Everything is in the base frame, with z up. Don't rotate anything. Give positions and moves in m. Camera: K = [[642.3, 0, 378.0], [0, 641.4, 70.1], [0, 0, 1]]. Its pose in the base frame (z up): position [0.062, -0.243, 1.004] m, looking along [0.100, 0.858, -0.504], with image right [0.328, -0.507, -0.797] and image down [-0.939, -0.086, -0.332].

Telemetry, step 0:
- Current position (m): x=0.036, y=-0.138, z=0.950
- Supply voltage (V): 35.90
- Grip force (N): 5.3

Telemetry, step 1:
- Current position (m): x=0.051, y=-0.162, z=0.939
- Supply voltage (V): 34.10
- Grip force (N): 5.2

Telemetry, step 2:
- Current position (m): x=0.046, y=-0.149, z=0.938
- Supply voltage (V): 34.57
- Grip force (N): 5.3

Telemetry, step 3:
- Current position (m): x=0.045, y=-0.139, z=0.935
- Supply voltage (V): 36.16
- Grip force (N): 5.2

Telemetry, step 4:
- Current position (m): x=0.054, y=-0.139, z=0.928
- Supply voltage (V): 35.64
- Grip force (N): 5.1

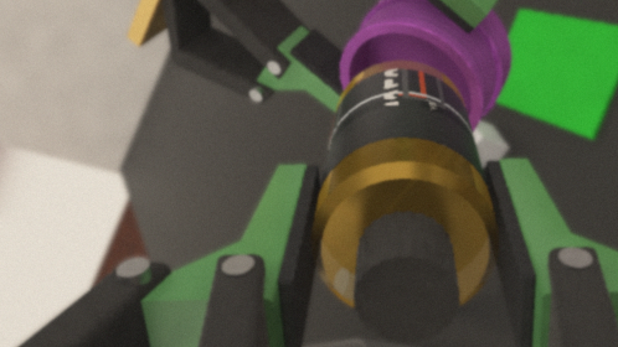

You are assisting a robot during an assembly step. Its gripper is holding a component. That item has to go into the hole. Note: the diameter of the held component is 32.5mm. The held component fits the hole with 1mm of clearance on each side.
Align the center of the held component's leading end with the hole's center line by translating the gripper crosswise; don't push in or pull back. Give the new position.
x=0.054, y=-0.137, z=0.930
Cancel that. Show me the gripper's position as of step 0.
x=0.036, y=-0.138, z=0.950
